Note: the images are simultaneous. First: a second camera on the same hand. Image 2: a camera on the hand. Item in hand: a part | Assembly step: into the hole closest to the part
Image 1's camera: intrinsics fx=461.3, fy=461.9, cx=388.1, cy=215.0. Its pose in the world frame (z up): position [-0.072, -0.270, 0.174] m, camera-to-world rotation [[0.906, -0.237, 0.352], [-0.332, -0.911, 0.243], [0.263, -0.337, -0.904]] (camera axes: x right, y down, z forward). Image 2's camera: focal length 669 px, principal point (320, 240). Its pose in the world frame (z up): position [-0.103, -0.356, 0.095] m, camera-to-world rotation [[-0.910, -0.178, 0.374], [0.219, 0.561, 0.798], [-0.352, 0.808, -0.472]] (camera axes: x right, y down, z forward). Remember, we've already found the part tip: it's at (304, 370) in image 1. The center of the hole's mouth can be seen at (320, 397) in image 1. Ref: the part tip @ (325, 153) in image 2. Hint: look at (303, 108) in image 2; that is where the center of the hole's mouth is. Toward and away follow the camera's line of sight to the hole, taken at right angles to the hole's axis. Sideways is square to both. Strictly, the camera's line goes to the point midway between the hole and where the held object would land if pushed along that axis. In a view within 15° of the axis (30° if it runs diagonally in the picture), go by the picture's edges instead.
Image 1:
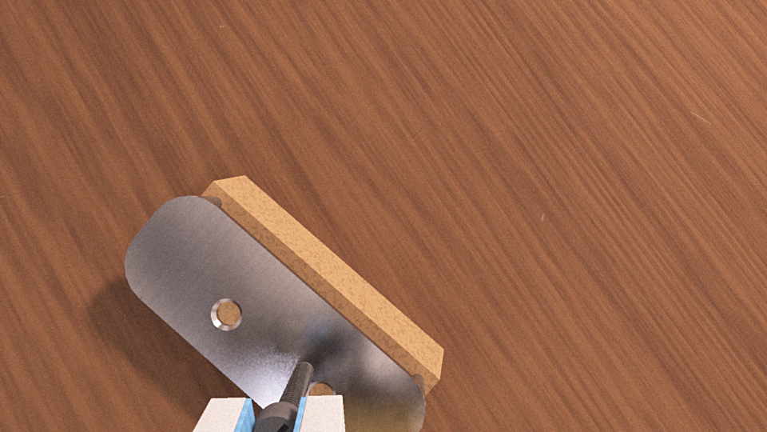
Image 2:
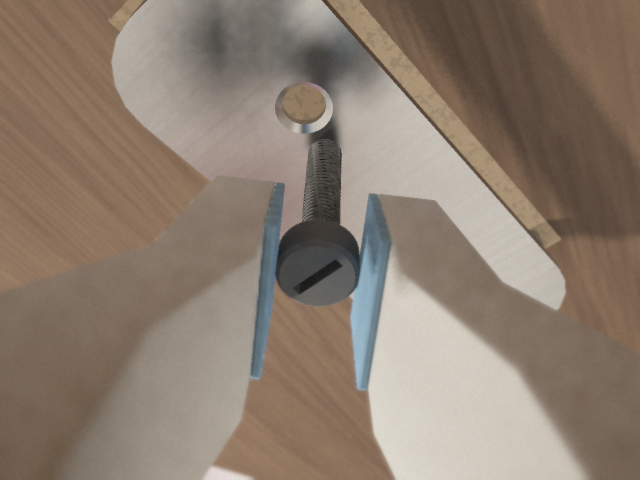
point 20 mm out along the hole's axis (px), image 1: (304, 429)
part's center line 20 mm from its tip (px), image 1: (289, 404)
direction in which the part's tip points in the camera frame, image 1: [0.00, -0.10, 1.00]
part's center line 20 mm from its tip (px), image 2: (321, 216)
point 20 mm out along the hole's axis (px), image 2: (301, 176)
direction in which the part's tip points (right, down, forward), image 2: [0.04, -0.58, 0.81]
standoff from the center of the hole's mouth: 0.4 mm
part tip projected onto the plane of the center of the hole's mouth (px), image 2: (325, 151)
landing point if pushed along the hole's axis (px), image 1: (304, 370)

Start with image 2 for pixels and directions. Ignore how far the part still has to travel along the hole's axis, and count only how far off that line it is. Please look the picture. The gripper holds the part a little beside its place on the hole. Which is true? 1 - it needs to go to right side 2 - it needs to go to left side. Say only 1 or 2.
2

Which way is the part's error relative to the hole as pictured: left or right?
Right

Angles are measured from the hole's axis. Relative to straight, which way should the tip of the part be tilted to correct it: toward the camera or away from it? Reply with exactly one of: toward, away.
toward

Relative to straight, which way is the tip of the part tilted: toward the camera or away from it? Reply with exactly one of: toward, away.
away

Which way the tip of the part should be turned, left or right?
It should be turned to the left.

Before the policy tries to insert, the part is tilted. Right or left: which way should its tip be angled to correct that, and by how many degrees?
Left, 2.3 degrees

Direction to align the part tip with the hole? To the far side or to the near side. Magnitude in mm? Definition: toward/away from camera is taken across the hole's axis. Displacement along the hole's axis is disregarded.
near side, 8.6 mm
